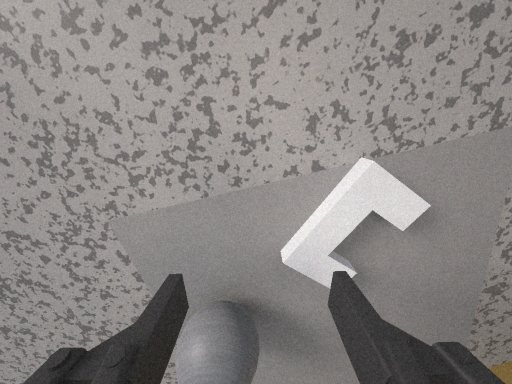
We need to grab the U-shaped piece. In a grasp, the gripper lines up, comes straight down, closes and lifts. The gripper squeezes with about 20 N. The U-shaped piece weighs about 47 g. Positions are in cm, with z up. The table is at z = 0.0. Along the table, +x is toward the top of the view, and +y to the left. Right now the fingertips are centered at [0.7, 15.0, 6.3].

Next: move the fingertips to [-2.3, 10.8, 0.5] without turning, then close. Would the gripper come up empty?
Yes

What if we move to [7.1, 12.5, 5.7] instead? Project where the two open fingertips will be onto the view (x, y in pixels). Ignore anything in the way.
[237, 142] and [419, 139]

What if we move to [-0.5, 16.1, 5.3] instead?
[175, 290] and [299, 288]

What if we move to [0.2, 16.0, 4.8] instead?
[179, 273] and [299, 271]

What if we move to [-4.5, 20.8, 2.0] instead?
[140, 292] and [223, 291]

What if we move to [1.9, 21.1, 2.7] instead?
[107, 224] and [212, 223]

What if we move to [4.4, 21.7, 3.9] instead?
[61, 194] and [189, 192]

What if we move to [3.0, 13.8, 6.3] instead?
[207, 247] and [368, 244]
